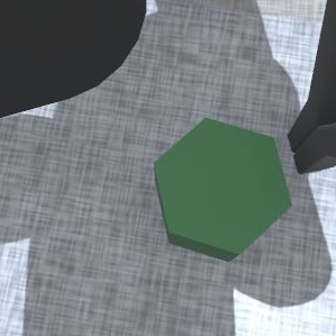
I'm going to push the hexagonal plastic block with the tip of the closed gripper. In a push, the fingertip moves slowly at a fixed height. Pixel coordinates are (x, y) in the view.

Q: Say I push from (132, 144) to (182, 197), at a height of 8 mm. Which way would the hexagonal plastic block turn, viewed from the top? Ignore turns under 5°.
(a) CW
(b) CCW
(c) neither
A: b
